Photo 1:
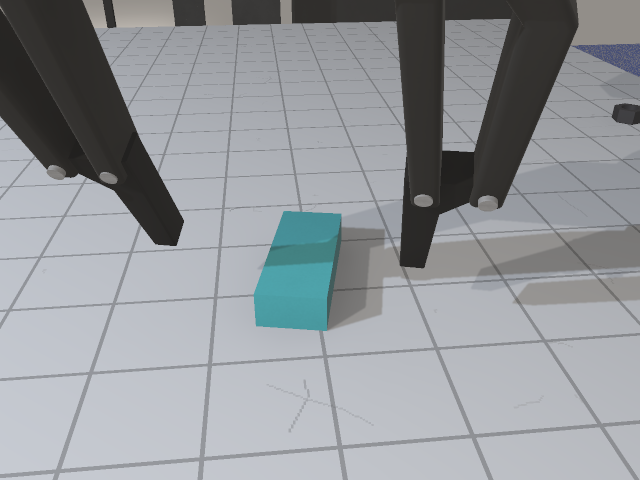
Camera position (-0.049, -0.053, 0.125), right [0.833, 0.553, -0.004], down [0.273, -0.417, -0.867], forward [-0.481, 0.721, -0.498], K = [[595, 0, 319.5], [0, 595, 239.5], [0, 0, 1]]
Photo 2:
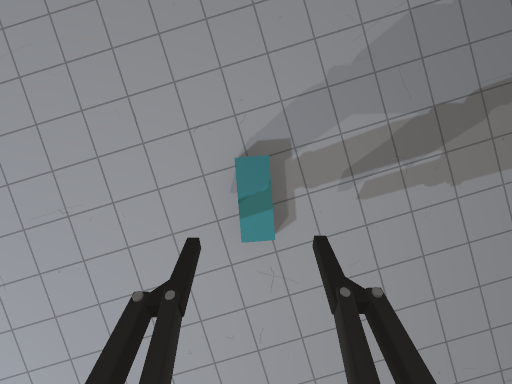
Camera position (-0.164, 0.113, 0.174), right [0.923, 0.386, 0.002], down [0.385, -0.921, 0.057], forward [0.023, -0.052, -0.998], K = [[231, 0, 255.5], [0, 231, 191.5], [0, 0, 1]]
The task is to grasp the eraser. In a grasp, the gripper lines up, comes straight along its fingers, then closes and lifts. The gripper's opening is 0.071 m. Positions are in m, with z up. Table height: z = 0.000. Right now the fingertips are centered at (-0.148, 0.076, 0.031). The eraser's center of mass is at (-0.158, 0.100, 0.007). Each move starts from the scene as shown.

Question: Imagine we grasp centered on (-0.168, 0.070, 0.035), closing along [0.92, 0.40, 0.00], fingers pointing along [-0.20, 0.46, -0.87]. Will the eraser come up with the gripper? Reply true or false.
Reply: false

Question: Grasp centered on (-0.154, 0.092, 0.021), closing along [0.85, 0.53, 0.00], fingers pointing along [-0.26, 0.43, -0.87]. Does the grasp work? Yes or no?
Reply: No

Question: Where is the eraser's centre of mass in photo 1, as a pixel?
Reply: (302, 264)

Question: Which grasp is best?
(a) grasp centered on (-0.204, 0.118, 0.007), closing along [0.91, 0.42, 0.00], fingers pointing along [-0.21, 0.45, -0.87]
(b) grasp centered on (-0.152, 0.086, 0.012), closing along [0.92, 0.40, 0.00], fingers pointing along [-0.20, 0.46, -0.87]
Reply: (b)

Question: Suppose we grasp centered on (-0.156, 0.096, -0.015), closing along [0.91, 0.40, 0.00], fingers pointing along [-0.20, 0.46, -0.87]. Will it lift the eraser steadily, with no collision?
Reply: No.

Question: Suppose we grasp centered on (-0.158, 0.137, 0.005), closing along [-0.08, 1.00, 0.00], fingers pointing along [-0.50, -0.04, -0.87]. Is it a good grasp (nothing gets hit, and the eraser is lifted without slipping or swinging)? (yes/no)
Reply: no

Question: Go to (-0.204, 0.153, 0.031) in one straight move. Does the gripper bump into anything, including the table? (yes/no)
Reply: no
